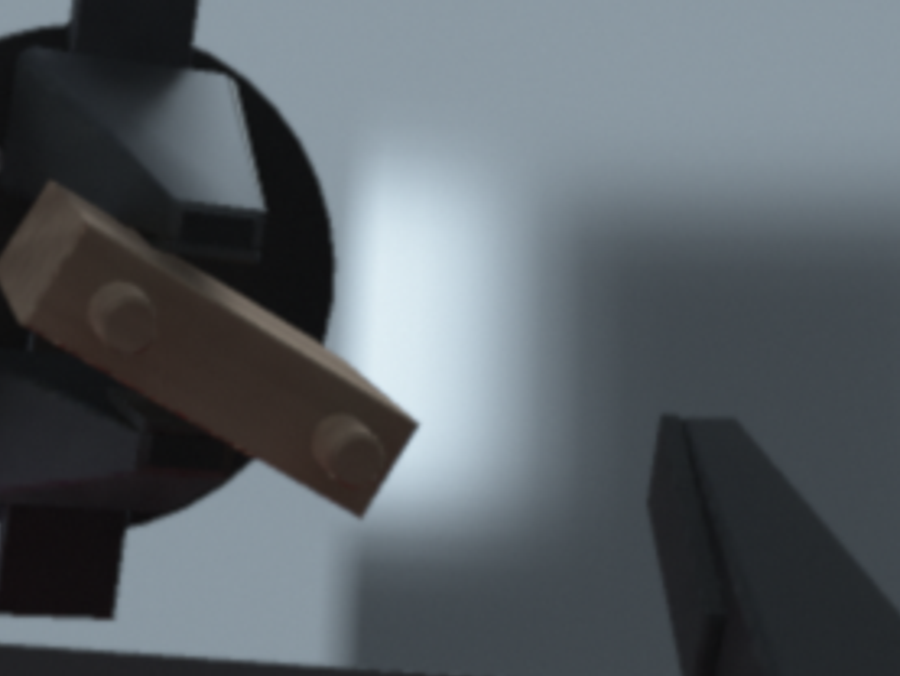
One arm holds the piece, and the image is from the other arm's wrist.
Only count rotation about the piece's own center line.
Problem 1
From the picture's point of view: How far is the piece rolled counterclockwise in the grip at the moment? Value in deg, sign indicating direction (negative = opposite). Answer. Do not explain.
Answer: -24
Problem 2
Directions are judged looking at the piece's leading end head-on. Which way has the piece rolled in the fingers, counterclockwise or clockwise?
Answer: Clockwise
